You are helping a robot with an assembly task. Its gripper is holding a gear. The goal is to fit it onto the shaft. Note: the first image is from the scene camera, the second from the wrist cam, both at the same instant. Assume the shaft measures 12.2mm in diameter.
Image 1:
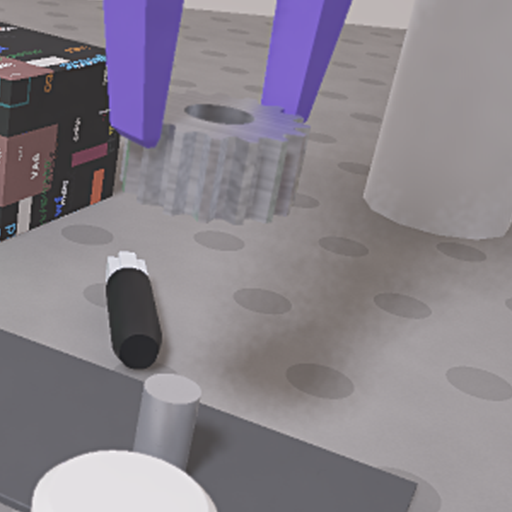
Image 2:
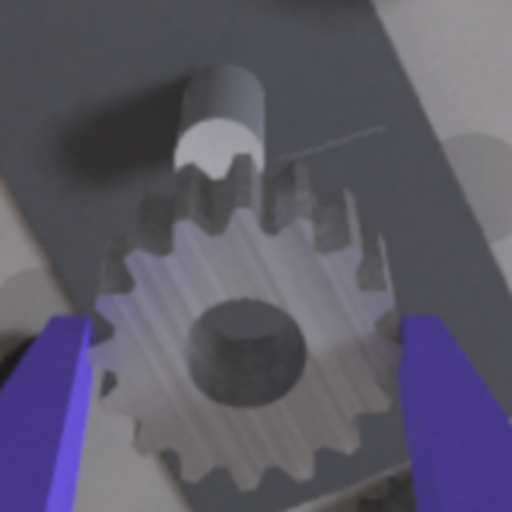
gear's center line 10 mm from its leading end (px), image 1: (215, 139)
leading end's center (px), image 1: (206, 192)
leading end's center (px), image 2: (245, 288)
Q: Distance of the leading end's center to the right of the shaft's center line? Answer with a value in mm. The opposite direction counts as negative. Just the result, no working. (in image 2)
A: 4.1
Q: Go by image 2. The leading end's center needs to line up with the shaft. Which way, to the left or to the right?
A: left
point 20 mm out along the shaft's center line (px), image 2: (214, 221)
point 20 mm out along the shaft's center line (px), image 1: (188, 303)
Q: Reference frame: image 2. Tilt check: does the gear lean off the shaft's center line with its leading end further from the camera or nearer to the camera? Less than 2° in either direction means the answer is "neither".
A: neither
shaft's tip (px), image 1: (172, 388)
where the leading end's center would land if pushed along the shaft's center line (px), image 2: (251, 136)
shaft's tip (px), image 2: (219, 160)
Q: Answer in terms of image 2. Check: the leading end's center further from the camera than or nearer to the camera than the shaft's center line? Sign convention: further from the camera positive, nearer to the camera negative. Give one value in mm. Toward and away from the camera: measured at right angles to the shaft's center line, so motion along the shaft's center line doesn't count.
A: -3.8
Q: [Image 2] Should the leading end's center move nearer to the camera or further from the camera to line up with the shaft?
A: further
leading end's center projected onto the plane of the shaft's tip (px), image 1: (167, 400)
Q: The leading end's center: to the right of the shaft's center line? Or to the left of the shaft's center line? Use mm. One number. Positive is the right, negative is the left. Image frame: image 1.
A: -0.6
